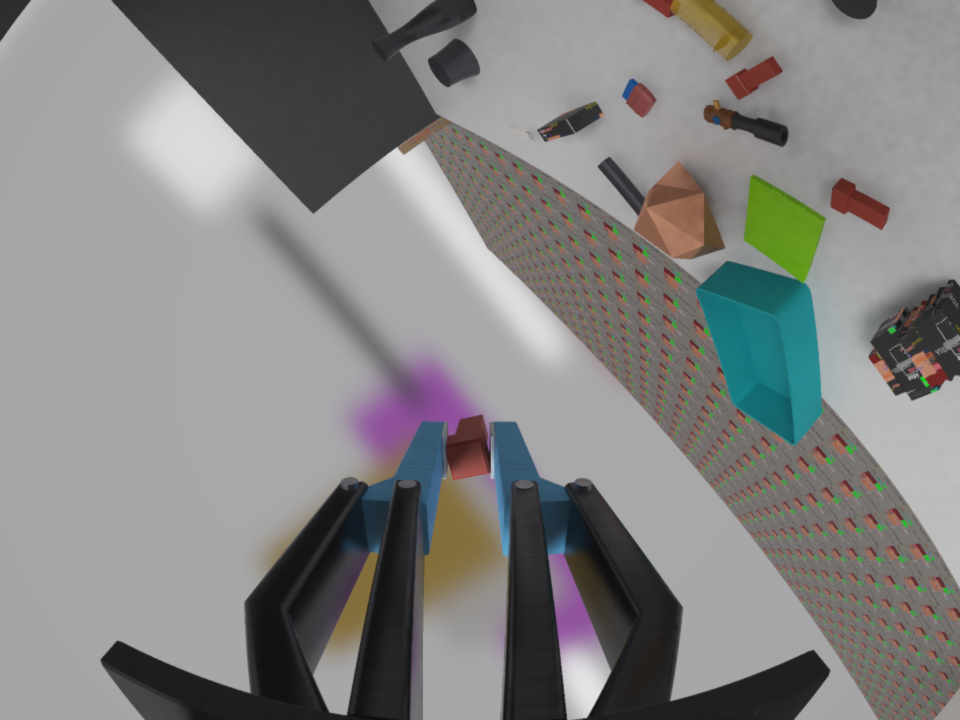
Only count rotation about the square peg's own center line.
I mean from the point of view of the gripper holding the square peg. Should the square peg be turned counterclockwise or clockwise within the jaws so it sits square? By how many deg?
14.0 degrees clockwise

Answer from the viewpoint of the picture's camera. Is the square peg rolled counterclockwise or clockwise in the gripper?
counterclockwise

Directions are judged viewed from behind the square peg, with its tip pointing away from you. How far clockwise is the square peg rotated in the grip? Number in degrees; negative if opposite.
-14.0
